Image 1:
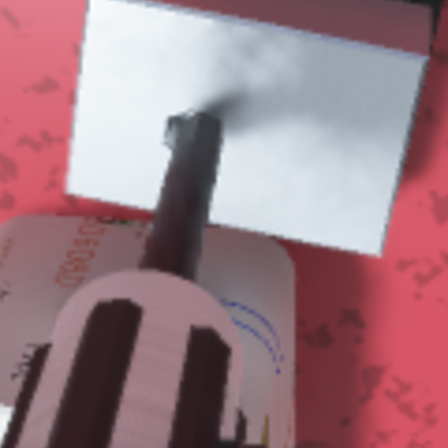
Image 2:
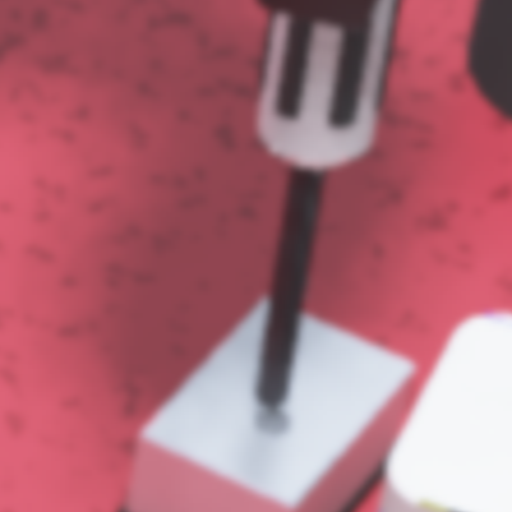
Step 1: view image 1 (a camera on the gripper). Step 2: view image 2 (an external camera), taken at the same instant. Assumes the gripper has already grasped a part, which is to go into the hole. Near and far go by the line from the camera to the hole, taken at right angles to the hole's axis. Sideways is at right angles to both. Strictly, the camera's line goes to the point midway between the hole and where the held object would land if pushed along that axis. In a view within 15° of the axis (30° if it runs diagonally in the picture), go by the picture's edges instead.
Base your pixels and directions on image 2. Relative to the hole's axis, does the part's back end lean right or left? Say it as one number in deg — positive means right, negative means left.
-2
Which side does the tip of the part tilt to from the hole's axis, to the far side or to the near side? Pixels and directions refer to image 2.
near side
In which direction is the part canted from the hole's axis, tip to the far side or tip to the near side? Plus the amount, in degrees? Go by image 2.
near side, 4°
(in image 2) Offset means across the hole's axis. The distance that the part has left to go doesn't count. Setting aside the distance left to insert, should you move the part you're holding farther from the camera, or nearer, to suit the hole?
Nearer
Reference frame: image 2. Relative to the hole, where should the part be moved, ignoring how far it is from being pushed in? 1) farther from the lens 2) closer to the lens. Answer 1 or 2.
2
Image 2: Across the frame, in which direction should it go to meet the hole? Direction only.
right
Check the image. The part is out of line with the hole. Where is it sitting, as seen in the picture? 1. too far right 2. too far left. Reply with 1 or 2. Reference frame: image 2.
2
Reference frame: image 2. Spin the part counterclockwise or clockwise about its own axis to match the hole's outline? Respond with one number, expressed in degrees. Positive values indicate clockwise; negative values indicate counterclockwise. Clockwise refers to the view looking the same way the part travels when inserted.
+11
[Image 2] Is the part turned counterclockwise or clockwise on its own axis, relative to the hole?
counterclockwise
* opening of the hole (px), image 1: (188, 135)
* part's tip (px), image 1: (202, 131)
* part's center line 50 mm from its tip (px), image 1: (153, 327)
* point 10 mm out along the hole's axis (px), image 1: (174, 169)
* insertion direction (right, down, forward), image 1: [0.03, -0.47, 0.88]
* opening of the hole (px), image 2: (273, 422)
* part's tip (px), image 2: (270, 400)
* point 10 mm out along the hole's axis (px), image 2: (282, 379)
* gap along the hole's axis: 2.5 mm
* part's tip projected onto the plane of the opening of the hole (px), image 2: (268, 410)
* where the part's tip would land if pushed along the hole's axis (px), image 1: (205, 123)
